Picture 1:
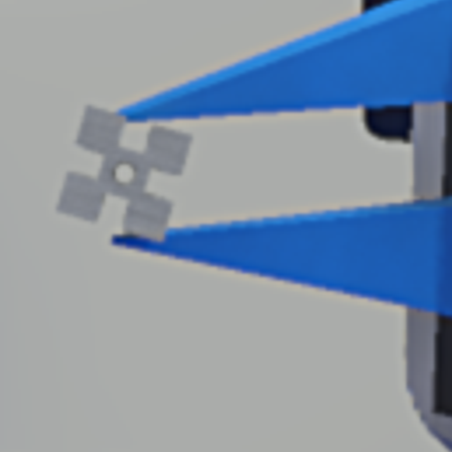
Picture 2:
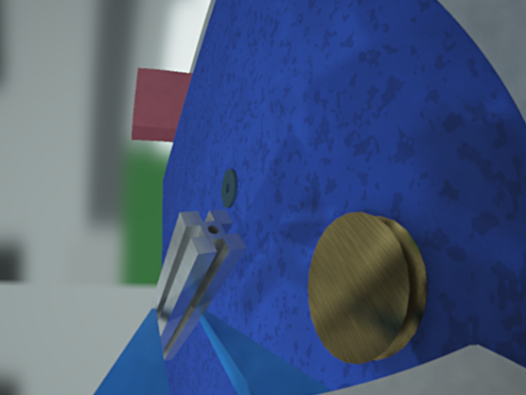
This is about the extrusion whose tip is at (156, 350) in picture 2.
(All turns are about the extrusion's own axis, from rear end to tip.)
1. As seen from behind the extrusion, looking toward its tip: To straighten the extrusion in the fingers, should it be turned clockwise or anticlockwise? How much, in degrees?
13.7° clockwise

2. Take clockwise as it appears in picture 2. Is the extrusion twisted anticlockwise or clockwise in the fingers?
anticlockwise
